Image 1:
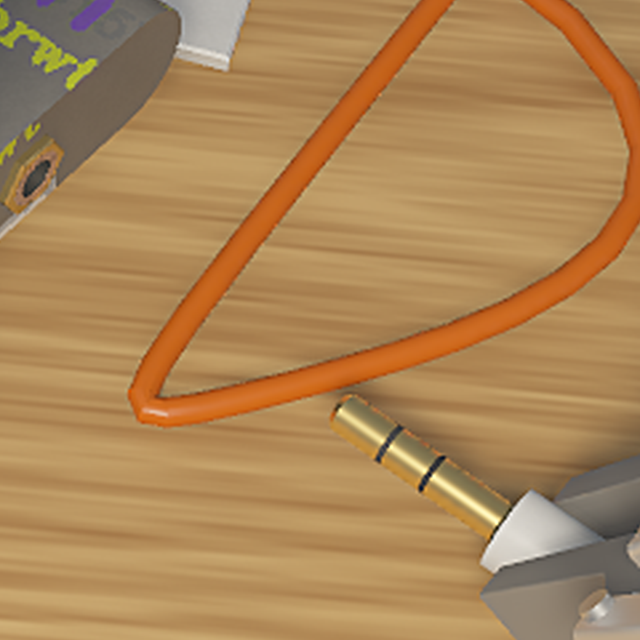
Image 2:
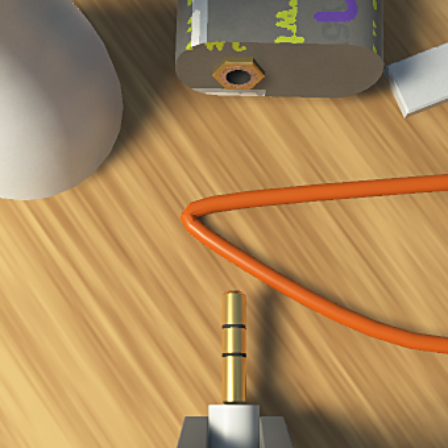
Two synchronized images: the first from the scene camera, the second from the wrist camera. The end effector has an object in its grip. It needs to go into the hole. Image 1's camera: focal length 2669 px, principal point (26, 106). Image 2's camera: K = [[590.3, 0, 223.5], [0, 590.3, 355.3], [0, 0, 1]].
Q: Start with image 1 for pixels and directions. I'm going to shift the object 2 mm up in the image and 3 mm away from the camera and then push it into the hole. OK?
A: No. That move goes the wrong way. Swing the object's tail end 2.1 deg toward the camera, pivoting on its tip. Shift the object 2 mm up in the image and 3 mm toward the camera. Then push it straight in.

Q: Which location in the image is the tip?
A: (337, 408)

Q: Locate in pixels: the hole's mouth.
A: (36, 178)

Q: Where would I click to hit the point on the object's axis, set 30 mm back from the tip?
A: (506, 526)

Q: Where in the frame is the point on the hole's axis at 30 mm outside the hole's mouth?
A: (188, 285)

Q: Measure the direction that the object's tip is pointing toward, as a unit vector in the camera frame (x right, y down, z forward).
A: [-0.78, -0.53, 0.33]

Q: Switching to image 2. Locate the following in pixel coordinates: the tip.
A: (233, 292)

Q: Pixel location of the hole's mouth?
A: (238, 77)

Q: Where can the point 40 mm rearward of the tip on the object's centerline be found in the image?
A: (234, 443)

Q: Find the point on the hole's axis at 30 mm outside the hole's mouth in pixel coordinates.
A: (236, 183)

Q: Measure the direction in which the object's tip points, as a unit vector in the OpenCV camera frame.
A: [0.00, -1.00, 0.09]

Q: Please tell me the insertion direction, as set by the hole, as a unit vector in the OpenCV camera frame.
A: [0.02, -0.99, 0.12]

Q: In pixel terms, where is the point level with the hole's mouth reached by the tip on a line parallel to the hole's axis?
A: (238, 85)

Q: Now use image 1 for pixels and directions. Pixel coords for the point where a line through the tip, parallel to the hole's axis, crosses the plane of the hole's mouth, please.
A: (34, 193)

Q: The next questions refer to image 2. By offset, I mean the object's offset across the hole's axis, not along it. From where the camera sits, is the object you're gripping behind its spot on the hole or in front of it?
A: Behind

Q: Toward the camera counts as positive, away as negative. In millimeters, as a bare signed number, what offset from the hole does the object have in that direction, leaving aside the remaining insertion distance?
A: -4
